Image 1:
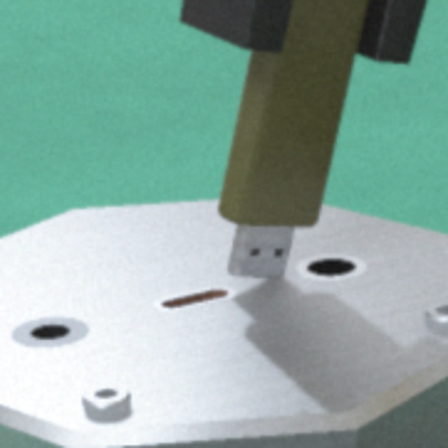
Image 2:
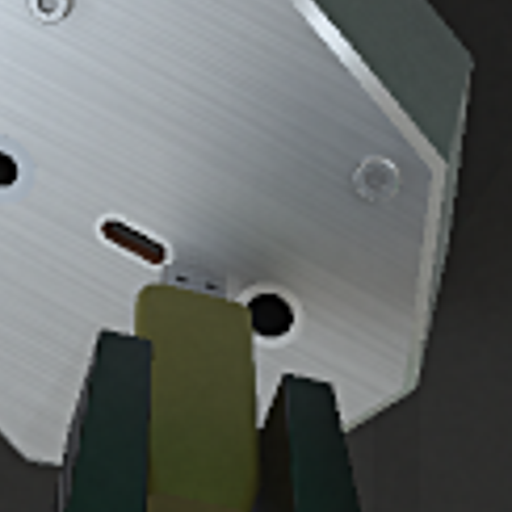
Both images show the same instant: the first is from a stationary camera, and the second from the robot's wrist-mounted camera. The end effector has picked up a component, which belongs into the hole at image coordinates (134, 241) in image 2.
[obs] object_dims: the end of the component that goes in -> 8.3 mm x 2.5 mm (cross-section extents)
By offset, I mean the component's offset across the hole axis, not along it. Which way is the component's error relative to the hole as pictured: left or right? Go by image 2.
Right
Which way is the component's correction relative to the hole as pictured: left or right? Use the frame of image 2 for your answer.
Left
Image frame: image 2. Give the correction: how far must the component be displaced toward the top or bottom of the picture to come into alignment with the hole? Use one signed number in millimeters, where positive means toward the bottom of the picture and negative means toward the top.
-3 mm
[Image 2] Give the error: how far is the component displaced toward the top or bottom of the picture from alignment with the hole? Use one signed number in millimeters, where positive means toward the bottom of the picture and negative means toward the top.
+3 mm
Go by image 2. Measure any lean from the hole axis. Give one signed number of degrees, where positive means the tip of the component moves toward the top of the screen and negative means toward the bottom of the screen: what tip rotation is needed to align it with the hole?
-7
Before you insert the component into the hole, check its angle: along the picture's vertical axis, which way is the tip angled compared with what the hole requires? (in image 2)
Up
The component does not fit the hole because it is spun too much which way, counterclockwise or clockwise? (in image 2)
counterclockwise
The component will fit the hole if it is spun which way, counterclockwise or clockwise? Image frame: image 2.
clockwise
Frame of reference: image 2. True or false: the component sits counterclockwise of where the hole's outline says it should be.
True.
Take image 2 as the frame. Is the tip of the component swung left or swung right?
It's swung left.
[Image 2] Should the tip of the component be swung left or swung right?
It should be swung right.
